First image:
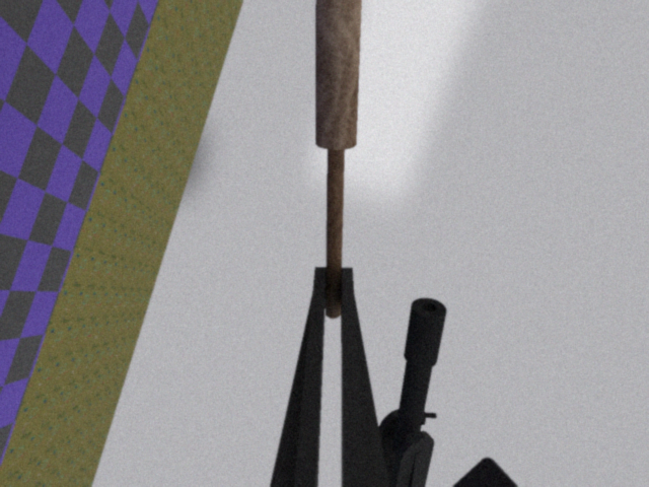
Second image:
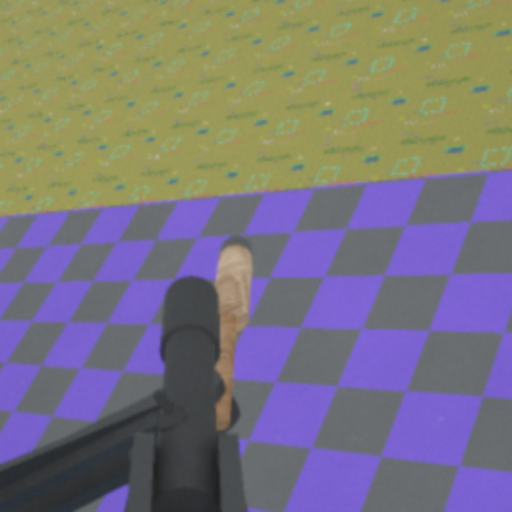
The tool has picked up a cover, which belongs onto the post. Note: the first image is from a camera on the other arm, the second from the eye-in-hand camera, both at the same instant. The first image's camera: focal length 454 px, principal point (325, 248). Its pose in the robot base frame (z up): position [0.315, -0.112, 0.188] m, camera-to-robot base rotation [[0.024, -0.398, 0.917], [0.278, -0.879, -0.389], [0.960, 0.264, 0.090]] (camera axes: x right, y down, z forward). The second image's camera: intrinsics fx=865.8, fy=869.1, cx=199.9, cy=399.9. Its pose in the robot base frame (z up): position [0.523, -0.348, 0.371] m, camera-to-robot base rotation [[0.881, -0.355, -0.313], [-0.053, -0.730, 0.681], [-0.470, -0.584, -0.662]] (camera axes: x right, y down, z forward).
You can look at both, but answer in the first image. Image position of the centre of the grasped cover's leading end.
(429, 307)

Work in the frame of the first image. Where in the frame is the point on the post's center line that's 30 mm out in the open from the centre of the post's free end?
(331, 383)

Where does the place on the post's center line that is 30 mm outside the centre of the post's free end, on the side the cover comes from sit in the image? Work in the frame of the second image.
(211, 496)

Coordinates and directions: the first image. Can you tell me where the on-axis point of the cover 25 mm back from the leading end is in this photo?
(420, 358)

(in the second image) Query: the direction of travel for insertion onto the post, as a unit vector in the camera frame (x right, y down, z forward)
[0.08, -0.55, 0.83]

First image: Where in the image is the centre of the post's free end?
(332, 316)

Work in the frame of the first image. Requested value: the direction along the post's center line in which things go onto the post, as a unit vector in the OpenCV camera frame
[0.01, -0.92, -0.40]

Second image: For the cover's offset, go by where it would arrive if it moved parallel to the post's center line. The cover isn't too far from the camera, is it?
No, it isn't.

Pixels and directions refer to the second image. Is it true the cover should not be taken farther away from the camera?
No

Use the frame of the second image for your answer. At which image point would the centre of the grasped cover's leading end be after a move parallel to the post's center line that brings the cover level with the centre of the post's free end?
(192, 296)

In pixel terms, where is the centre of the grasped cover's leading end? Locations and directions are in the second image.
(191, 300)

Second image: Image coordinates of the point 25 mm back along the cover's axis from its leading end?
(190, 352)

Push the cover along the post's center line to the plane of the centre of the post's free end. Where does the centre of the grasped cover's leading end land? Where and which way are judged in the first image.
(429, 302)

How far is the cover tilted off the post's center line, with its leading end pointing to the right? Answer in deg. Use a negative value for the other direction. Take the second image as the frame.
-4

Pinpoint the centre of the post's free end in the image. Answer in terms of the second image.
(219, 424)

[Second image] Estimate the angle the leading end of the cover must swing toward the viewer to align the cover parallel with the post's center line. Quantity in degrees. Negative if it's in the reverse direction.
+1

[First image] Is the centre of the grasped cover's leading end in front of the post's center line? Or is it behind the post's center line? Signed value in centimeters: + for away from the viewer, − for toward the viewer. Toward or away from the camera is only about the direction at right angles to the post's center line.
+1.6

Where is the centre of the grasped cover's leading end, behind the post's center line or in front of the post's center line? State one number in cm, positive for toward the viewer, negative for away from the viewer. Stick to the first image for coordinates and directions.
-1.6
